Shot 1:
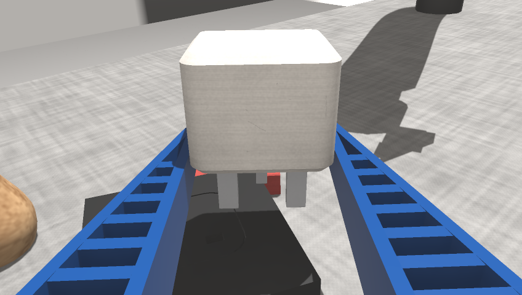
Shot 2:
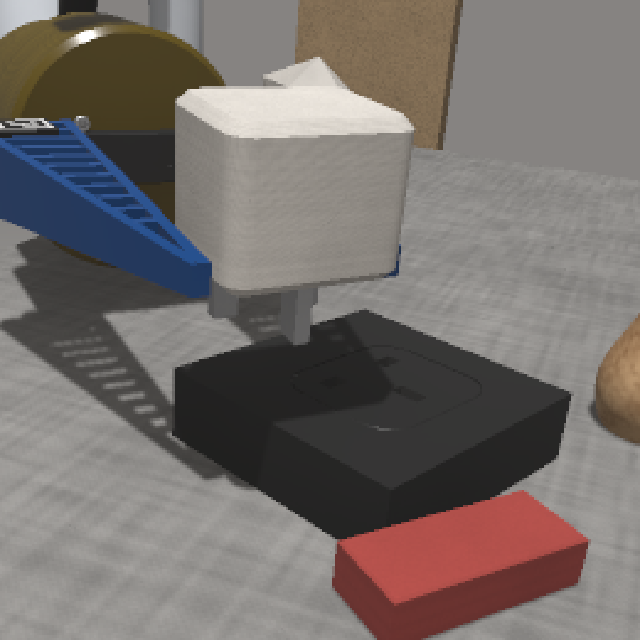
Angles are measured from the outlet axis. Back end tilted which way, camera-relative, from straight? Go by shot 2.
Toward the camera.

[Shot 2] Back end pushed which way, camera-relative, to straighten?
Away from the camera.

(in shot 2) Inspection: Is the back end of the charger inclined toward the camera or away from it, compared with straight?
The back end is inclined 3° toward the camera.

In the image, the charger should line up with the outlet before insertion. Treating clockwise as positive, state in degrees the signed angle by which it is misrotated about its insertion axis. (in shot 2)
+17°

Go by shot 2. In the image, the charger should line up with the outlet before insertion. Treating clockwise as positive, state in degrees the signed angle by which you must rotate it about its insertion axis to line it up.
-17°

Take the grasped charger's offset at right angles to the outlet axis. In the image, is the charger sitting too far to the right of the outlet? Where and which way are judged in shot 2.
No

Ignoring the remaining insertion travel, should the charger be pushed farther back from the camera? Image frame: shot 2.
Yes.

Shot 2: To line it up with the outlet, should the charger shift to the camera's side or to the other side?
the other side
